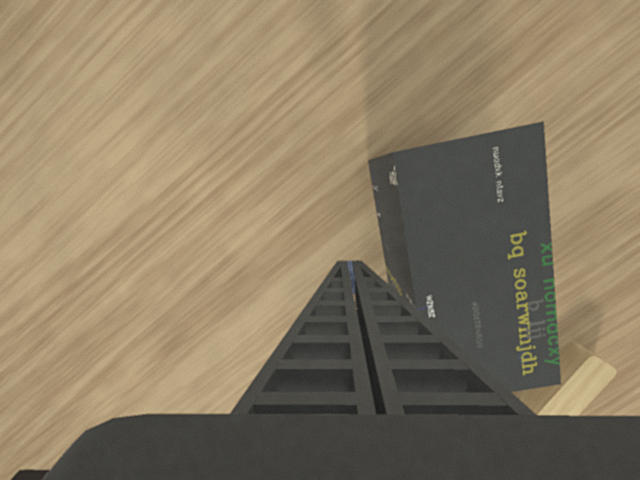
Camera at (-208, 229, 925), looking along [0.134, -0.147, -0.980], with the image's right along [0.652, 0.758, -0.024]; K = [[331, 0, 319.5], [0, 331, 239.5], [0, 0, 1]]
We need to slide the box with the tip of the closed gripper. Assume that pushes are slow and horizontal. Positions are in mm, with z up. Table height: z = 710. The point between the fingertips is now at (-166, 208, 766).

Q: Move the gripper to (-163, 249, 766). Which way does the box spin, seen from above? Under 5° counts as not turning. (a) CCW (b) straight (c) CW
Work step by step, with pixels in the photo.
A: The push goes from (349, 266) to (420, 218).
In the photo, it goes mostly right.
The center of mass is at (447, 252). Projected to the push's height, it's at (458, 259).
The push's line passes above the center of mass.
Pushing right, above the center of mass, turns it clockwise.
Answer: c

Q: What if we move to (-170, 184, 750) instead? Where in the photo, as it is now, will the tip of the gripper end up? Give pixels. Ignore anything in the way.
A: (309, 279)

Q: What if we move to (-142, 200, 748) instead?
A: (364, 298)

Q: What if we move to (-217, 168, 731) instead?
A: (241, 228)
